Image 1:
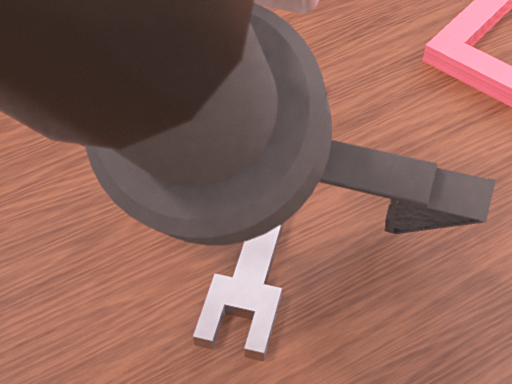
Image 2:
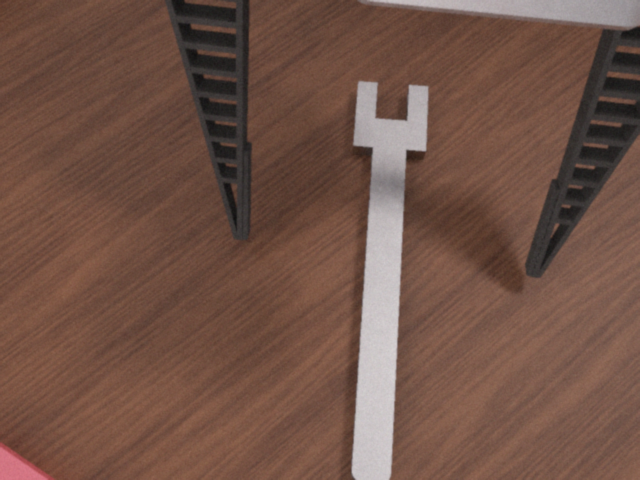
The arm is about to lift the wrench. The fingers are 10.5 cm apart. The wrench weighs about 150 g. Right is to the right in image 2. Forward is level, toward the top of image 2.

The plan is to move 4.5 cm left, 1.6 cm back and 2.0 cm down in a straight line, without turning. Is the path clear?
No.
